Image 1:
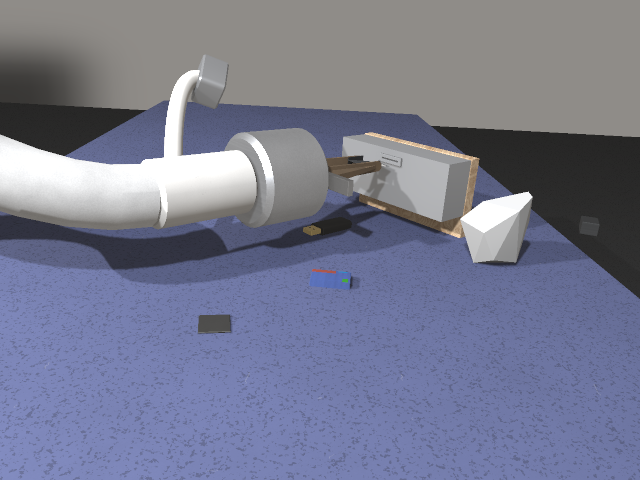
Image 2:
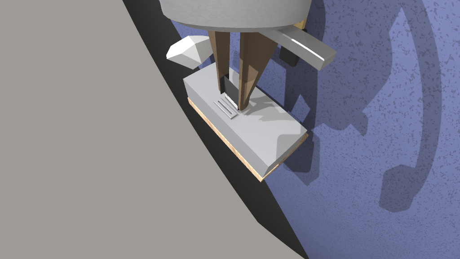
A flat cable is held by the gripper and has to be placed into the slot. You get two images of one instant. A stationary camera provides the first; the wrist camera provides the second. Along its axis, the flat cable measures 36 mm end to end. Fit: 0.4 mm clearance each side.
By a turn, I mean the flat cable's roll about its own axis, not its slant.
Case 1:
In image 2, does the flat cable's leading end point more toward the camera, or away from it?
away

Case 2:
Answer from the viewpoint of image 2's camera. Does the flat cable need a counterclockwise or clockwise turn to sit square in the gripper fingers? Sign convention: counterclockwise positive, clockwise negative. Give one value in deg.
0

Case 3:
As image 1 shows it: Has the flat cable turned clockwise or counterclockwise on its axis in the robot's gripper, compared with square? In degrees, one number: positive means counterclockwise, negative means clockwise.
0

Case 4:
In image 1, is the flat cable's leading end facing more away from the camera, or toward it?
away
